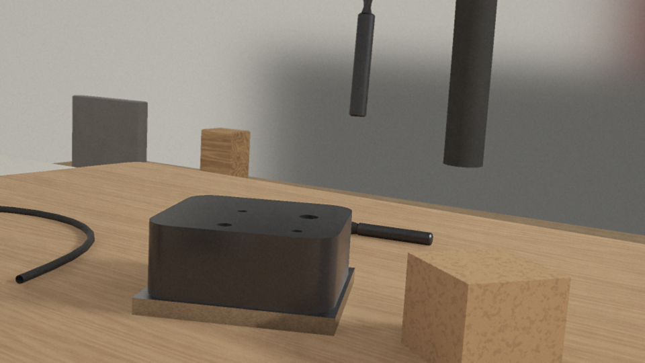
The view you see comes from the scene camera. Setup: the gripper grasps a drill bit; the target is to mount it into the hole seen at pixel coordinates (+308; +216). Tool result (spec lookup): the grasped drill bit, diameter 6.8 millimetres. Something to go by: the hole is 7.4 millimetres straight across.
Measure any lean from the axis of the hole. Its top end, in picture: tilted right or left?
right
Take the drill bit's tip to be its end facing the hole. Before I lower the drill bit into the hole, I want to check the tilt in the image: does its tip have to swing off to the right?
Yes
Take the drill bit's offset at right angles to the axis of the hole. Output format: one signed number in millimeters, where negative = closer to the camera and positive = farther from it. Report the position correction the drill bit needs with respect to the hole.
-20
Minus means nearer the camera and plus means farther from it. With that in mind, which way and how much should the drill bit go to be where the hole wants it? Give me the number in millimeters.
-20 mm
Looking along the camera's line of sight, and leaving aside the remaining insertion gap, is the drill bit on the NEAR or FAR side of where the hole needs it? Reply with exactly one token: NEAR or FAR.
FAR
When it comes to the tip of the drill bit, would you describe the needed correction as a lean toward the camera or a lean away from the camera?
Away
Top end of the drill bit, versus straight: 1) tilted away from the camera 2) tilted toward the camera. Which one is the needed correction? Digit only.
2
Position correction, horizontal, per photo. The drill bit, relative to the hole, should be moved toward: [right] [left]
Left
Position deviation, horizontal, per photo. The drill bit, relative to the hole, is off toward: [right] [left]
Right
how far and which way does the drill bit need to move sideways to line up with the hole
16 mm left
